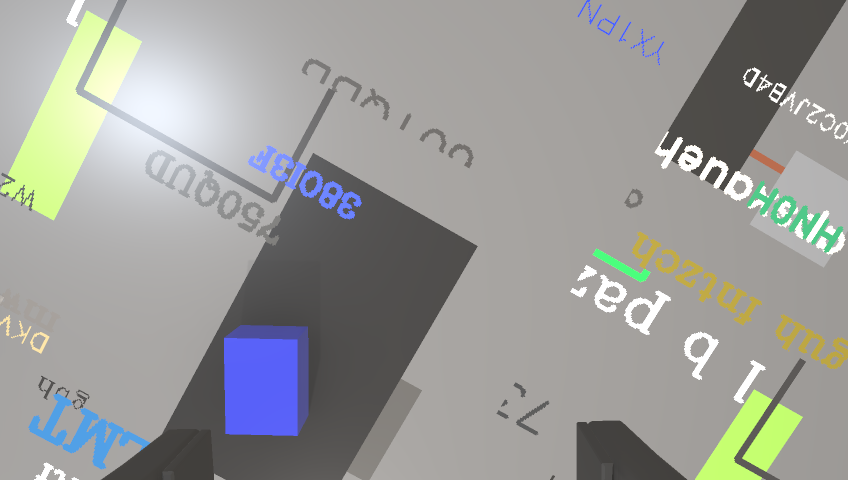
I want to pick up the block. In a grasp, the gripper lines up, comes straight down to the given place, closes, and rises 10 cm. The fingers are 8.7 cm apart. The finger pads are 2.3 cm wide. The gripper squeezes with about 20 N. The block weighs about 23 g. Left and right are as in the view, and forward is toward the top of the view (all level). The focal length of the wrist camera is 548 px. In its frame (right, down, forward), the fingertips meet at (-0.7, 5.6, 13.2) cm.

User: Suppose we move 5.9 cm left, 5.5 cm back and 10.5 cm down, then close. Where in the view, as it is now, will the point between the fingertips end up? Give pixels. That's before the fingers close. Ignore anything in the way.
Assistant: (277, 463)

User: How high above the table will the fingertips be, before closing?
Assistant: 1.0 cm

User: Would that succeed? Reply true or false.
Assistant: false
